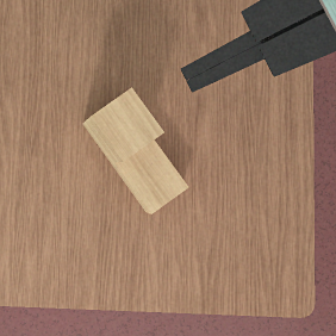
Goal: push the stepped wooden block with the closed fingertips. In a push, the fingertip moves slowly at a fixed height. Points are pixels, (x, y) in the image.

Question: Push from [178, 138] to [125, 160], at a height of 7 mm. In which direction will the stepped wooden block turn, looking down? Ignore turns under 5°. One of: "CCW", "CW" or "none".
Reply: CW
